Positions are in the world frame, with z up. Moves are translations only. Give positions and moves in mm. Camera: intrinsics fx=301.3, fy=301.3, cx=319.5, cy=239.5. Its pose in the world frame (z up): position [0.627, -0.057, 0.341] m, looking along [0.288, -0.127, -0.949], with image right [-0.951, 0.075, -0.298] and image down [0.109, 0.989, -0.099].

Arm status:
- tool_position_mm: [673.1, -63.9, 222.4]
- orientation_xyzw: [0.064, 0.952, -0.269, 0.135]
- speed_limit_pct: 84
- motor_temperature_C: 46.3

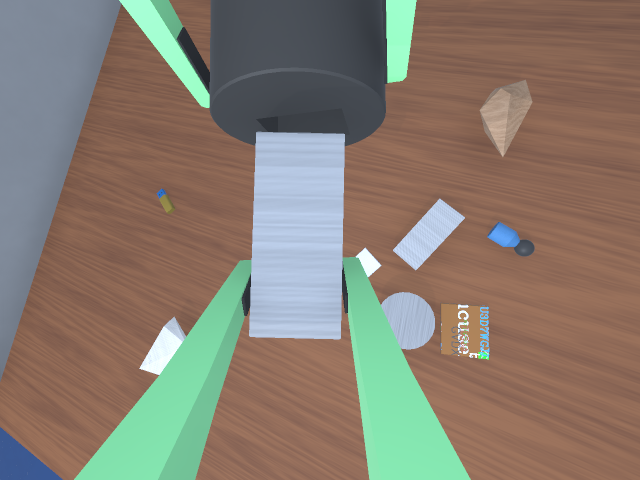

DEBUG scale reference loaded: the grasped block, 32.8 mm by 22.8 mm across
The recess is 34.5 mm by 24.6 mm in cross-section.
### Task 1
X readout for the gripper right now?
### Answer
673.1
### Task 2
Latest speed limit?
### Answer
84%
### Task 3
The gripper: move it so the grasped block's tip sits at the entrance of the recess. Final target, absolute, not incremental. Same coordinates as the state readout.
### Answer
[672.6, -72.9, 217.9]
